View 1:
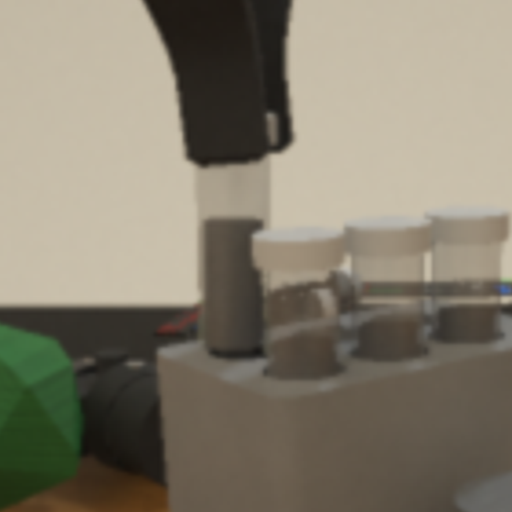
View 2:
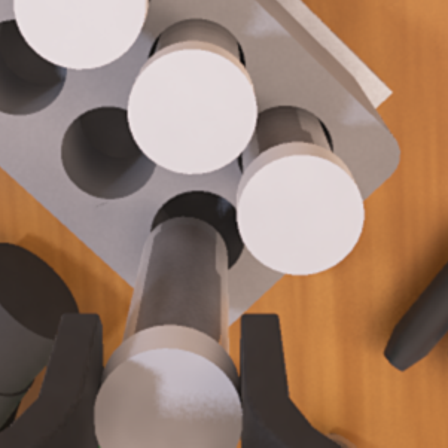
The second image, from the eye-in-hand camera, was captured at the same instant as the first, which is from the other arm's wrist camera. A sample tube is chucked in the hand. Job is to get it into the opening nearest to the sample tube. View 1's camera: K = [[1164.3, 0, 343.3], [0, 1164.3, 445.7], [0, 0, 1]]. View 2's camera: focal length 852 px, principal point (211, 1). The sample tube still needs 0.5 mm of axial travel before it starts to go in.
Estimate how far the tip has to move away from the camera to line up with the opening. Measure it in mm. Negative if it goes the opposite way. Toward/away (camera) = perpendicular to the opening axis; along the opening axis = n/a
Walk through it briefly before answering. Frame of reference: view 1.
View 1: tip at (234, 345), opening at (247, 350)
View 2: tip at (185, 255), opening at (197, 235)
Let g be the gap along the axis, d the offset away from view 1's camera, and s the offset to the right in view 1
s ≈ -3.0 mm
In view 1 it looks 1.2 mm out along the axis: 0.97 g + 0.24 d = 1.2
In view 2 it looks -2.2 mm across the axis (right is positive): -0.95 d - 0.3 s = -2.2
Solving: g = 0.4 mm, d = 3.3 mm
Answer: -3.3
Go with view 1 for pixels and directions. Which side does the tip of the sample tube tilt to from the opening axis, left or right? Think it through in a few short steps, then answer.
Tip at (234, 345)
30 mm back along its center line: (232, 212)
If it were straight, that would be at (226, 212)
The difference has a component of 6.5 px right
At about 4.57 px/mm, that's 6.5 / 4.57 = 1.4 mm
Its tail end leans asin(1.4 / 30) = 3° that way, so its tip points left
Answer: Left
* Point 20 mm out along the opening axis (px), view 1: (242, 261)
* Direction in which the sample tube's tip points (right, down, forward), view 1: [-0.02, 0.95, 0.32]
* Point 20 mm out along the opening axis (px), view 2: (195, 288)
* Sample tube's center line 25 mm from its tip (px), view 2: (178, 321)
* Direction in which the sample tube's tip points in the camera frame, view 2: [0.01, -0.11, 0.99]
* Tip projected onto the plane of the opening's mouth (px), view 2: (185, 254)
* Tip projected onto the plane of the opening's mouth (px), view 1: (234, 347)
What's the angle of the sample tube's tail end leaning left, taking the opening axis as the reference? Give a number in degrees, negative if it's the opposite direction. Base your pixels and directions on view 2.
1
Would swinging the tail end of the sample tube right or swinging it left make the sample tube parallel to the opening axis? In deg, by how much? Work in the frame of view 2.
1° right
